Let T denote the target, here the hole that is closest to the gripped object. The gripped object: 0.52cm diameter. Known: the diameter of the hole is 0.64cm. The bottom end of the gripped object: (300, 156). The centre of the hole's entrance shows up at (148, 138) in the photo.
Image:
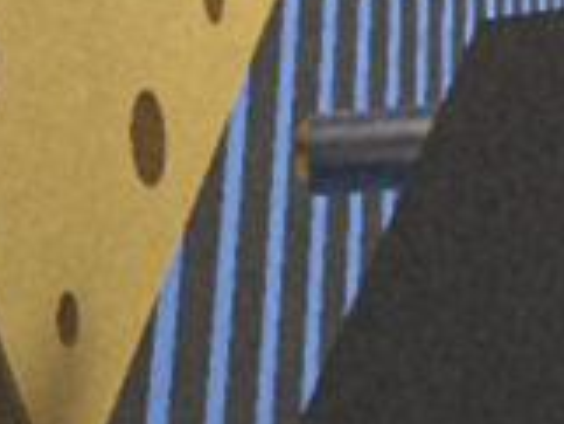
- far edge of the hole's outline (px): (166, 137)
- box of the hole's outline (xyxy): [130, 88, 166, 189]
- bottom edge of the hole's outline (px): (152, 189)
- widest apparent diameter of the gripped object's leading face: 55 px
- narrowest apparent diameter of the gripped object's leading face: 11 px
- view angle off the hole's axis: 70.0 degrees
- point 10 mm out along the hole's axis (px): (302, 121)
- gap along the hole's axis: 10.2 mm
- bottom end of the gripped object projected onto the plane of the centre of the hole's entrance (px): (140, 173)
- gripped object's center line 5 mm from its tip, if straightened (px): (378, 147)
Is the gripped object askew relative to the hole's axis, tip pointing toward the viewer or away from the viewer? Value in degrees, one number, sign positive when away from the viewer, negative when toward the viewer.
-5.1
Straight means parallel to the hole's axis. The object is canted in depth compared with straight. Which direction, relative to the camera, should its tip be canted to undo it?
Away from the camera
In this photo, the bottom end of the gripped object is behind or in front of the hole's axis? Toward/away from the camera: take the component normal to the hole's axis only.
in front
